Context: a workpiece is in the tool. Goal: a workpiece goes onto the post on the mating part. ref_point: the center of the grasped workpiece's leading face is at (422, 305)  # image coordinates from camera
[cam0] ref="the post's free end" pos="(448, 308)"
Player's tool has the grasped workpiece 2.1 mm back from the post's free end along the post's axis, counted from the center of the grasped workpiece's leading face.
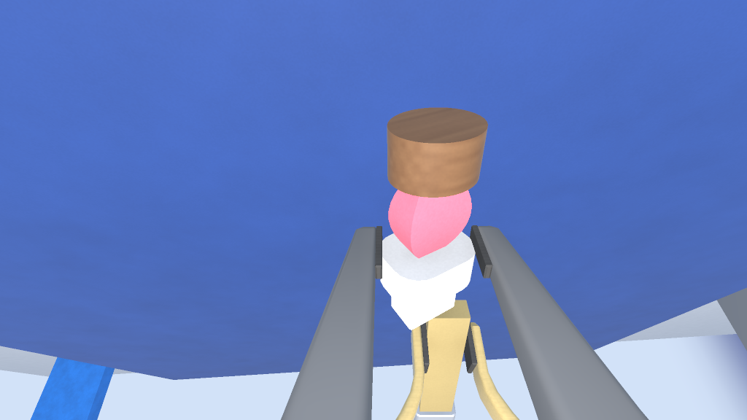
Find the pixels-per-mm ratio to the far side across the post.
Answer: 2.2
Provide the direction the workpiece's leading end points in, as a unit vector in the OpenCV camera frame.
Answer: [0.02, 0.82, 0.57]
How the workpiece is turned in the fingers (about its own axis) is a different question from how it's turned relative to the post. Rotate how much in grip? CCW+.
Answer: -31.5°
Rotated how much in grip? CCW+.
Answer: +31.5°
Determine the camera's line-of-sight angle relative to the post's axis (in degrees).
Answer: 40.3°
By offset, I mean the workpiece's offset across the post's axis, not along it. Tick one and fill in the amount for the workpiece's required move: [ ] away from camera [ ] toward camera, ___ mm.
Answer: Away from camera, 2 mm
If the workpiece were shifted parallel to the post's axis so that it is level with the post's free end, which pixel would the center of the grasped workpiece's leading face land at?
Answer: (422, 309)
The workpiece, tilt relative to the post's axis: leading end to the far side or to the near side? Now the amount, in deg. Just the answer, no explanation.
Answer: far side, 0.8°
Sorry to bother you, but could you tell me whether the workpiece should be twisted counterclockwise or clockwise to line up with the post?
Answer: Clockwise
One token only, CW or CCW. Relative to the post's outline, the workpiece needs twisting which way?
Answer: CW
